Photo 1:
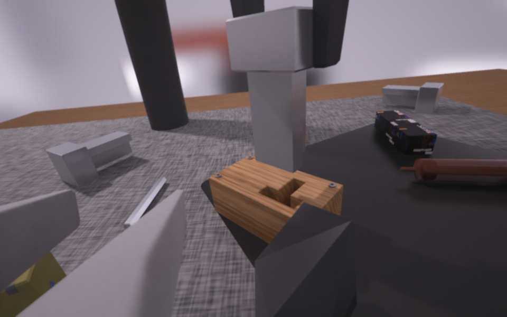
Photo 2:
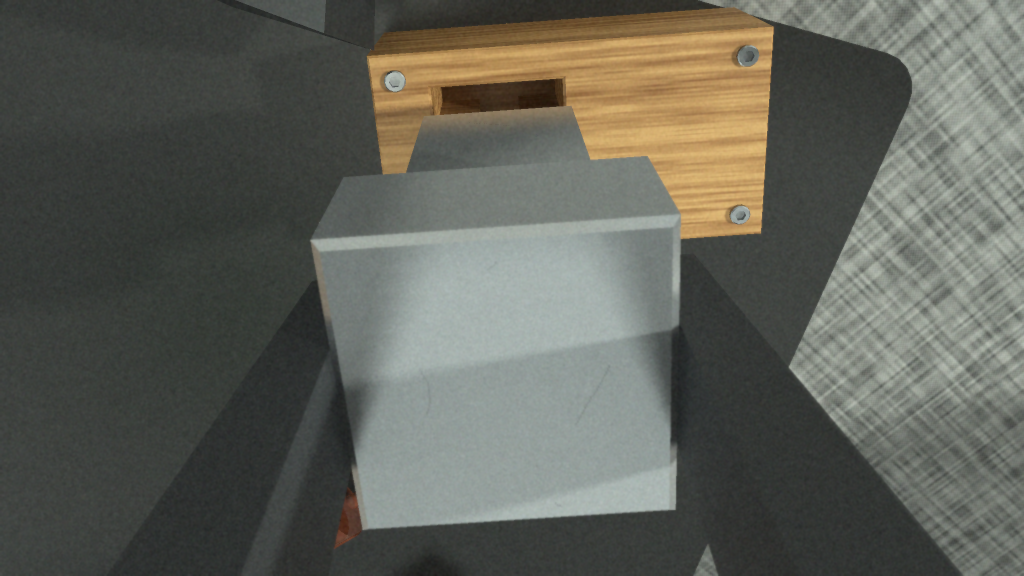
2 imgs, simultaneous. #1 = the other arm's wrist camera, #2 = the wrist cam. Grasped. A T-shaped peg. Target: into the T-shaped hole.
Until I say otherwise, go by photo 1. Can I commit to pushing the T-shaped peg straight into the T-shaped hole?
Yes. It's lined up and straight, so slide it straight in.
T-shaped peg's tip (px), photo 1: (287, 157)
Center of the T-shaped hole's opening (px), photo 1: (288, 189)
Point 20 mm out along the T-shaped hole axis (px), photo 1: (287, 163)
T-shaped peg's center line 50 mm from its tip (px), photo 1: (284, 73)
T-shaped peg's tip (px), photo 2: (502, 181)
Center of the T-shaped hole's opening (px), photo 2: (501, 148)
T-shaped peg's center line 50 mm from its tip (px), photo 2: (505, 289)
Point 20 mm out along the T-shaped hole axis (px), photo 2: (502, 175)
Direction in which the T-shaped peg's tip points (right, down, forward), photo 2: [-0.02, -0.42, 0.91]
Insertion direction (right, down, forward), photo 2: [-0.02, -0.43, 0.90]
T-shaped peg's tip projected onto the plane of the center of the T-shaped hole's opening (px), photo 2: (501, 148)
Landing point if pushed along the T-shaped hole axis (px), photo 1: (287, 189)

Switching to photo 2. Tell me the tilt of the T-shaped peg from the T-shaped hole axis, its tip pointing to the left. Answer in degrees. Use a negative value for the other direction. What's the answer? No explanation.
-0.2

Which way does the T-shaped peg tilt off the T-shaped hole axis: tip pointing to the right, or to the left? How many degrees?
Right, 0.2°
